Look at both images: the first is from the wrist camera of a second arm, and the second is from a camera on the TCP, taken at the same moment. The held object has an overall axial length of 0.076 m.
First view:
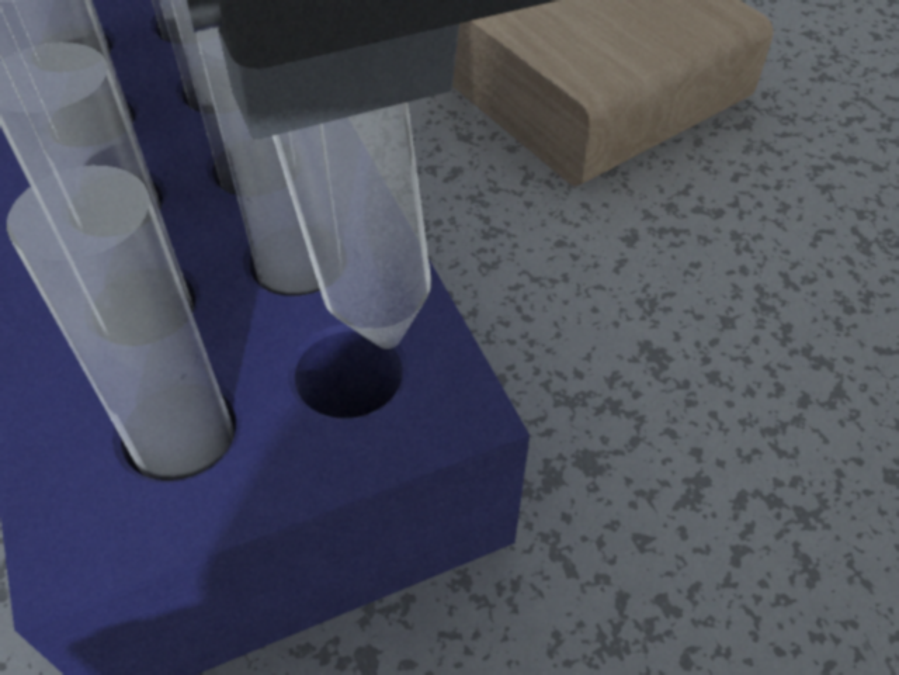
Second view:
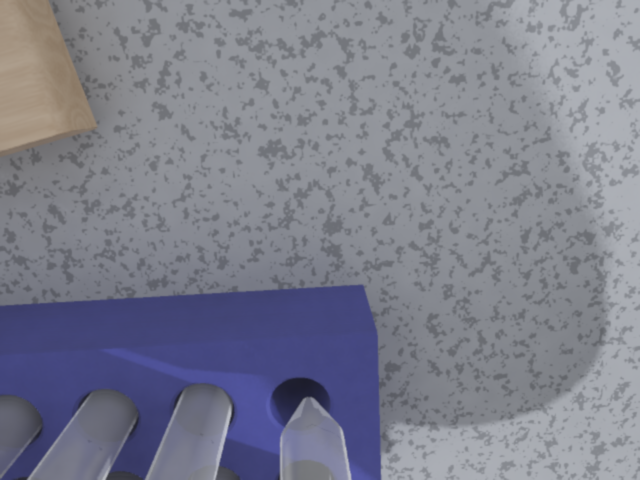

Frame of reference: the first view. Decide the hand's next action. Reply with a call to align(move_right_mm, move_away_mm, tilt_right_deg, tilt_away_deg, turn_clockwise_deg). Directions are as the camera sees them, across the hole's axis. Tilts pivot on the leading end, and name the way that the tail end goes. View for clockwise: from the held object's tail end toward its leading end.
align(-6.4, 1.1, 4, 4, 0)

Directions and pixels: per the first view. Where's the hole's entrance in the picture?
(348, 369)

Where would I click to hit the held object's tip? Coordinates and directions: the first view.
(388, 338)

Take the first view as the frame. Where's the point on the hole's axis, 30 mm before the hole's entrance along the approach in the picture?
(325, 224)

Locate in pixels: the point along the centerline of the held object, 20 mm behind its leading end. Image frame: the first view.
(368, 248)

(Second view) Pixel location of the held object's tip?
(308, 403)

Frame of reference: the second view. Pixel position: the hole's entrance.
(300, 406)

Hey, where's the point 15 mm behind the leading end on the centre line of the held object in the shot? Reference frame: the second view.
(312, 447)

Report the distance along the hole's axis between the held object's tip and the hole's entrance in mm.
7.8 mm

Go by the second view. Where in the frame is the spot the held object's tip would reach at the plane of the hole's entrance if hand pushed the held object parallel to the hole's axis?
(308, 386)

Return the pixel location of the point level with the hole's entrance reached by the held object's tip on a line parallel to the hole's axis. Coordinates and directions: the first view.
(391, 370)

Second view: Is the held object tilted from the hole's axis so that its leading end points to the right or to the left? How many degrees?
3.3 degrees left
